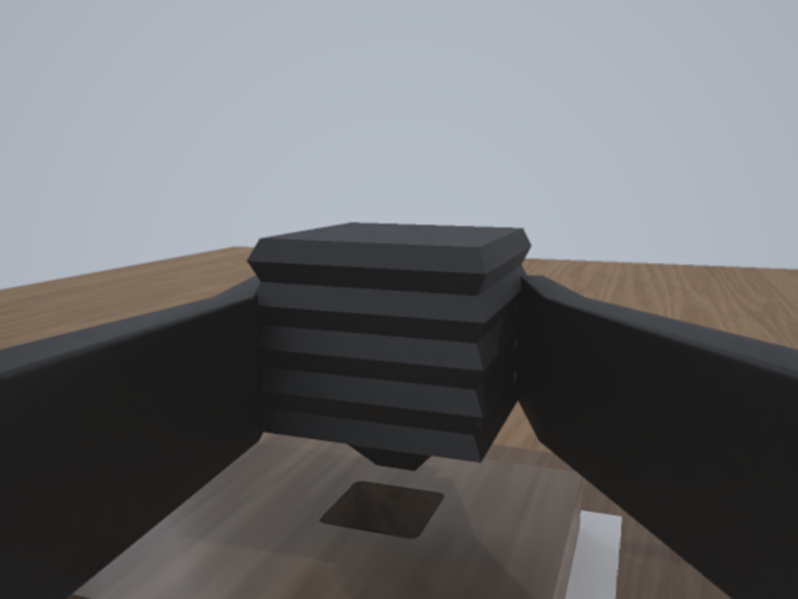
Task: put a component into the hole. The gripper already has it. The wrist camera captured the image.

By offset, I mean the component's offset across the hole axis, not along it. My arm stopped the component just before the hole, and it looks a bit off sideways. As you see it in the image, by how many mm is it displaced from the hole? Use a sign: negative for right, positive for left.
-3.0 mm
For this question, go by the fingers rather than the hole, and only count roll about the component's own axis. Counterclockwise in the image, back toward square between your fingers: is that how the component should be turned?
Yes
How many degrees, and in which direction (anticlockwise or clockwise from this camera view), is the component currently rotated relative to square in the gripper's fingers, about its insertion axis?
19°, clockwise
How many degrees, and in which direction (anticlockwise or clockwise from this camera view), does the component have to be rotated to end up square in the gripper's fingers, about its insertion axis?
19°, anticlockwise
